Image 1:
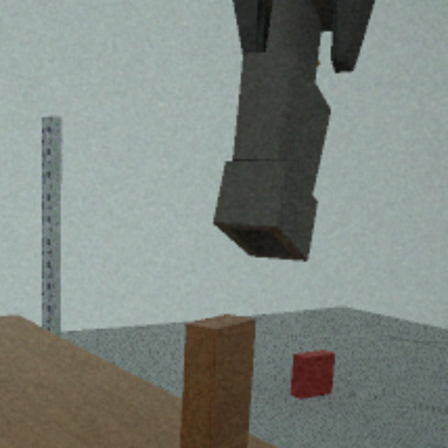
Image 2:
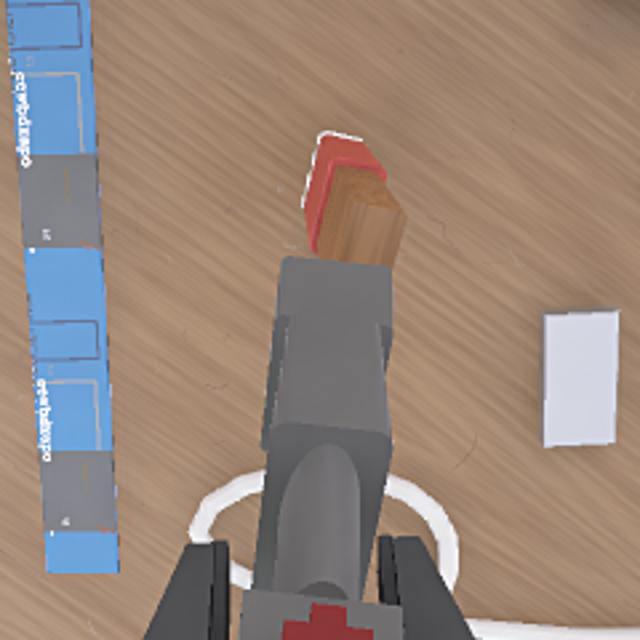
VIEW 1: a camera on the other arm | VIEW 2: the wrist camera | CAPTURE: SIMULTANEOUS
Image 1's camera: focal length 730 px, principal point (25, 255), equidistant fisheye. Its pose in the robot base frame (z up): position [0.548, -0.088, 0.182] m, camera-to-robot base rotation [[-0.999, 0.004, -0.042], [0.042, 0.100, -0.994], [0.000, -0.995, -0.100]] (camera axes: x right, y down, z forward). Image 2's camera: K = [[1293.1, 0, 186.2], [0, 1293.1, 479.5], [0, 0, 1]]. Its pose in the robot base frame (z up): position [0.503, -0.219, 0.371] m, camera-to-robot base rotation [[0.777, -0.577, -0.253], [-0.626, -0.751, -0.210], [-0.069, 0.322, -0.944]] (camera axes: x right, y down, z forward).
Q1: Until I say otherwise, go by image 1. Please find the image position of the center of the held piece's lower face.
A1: (262, 243)

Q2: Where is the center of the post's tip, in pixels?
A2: (221, 321)

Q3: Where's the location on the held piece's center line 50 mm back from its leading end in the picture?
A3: (291, 68)

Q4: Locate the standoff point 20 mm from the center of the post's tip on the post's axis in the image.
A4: (224, 239)

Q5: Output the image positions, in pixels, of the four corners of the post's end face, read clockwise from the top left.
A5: (184, 323), (226, 313), (257, 318), (216, 328)

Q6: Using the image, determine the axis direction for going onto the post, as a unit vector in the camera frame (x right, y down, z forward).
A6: [0.00, 0.99, 0.10]

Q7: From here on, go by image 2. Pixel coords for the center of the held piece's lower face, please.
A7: (327, 330)

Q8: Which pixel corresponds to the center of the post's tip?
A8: (366, 260)

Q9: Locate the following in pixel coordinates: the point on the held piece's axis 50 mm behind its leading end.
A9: (316, 549)

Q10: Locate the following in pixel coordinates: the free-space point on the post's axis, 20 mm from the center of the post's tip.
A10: (374, 280)

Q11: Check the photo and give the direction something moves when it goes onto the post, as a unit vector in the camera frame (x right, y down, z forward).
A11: [0.07, -0.32, 0.94]

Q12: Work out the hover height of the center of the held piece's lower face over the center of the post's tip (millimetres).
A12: 18.9 mm

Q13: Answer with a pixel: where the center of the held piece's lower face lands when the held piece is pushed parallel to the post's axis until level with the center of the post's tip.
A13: (323, 306)

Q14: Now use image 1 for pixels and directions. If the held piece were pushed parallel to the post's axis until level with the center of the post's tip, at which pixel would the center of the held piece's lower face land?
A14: (259, 318)

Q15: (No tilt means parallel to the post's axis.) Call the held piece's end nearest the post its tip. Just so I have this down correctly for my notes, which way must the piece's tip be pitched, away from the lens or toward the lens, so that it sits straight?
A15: Away

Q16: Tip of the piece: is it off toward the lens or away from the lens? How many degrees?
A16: Toward the lens, 21°

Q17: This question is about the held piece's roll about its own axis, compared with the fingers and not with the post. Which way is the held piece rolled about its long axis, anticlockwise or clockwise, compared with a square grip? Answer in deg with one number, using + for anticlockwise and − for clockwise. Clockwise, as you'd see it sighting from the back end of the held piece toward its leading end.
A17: -8

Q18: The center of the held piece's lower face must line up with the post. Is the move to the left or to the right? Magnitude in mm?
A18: left, 9.4 mm

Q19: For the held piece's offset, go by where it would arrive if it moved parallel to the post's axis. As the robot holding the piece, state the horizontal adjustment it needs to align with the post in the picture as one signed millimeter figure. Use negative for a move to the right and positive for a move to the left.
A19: +9.4 mm

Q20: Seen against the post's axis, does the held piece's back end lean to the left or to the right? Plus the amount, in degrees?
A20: right, 10°

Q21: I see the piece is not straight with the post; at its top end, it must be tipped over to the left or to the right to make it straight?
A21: It must be tipped to the left.

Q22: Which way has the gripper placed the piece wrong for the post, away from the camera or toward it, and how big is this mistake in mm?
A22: Away from the camera, 5.3 mm.

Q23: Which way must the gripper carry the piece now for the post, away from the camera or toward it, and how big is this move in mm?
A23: Toward the camera, 5.3 mm.

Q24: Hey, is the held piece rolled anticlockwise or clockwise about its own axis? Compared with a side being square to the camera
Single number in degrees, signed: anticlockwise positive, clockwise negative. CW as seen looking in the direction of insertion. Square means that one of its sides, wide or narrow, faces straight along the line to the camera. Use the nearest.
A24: -24

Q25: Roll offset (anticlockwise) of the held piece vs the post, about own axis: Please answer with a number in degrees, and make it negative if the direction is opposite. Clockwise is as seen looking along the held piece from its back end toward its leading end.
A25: 8

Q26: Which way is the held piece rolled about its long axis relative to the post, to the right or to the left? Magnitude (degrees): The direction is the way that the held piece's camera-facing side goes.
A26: right, 8°
